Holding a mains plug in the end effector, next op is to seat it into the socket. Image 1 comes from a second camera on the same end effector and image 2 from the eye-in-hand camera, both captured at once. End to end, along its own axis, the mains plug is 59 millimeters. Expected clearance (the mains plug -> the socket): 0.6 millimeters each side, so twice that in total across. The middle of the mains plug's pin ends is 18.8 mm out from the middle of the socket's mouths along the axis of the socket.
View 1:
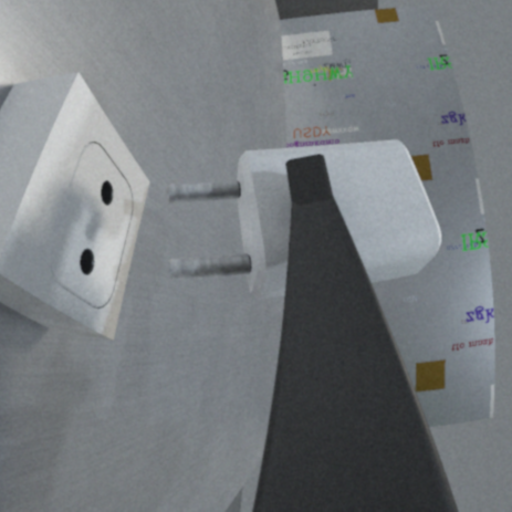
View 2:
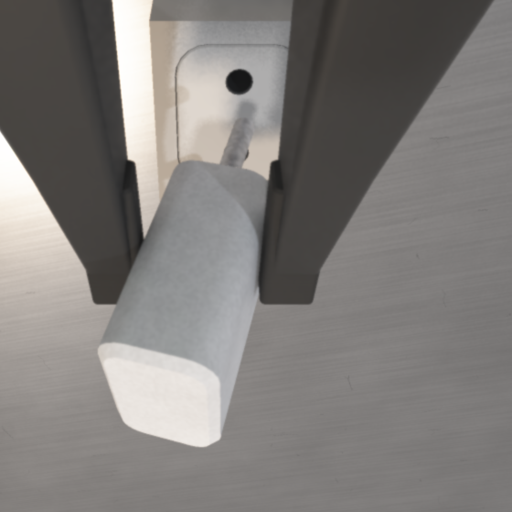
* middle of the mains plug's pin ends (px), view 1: (168, 229)
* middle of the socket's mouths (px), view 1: (97, 226)
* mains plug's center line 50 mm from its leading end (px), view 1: (380, 209)
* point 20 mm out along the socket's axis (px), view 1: (174, 227)
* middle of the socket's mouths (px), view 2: (237, 119)
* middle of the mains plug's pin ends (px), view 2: (243, 158)
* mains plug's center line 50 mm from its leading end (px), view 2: (176, 360)
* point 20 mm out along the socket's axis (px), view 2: (241, 165)
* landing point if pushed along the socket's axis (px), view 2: (239, 115)
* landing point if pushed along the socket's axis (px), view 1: (95, 228)

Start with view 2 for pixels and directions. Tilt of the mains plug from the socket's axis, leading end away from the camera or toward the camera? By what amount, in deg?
toward, 10.0°

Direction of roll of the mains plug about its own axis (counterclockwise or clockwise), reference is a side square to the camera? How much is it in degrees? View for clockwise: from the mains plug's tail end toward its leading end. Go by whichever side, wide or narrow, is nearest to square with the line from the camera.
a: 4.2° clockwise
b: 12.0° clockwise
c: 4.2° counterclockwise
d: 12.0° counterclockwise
d

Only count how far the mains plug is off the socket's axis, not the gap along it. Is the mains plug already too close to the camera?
Yes

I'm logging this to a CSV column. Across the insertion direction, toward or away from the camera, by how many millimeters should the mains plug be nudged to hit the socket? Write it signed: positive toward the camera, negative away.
-0.8

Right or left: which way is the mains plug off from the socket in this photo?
It's off to the right.

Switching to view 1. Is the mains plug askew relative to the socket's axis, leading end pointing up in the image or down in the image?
down

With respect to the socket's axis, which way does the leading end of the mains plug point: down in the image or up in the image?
down
